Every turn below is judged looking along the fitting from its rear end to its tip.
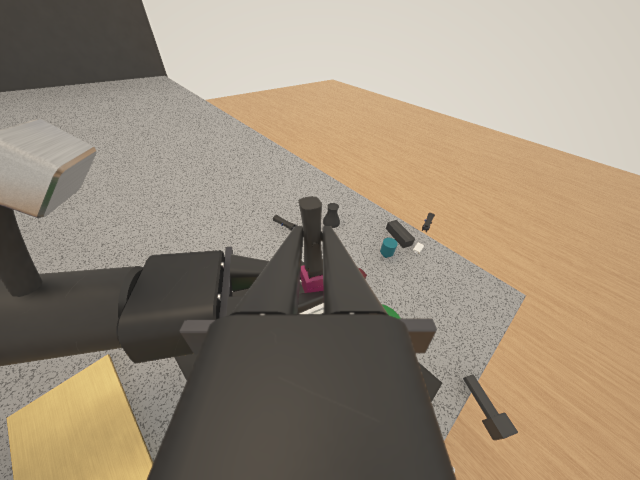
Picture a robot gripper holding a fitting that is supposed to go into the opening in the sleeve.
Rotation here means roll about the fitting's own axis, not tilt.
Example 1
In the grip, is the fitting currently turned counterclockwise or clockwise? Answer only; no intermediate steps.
Counterclockwise
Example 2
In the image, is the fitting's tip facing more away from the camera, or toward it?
Away
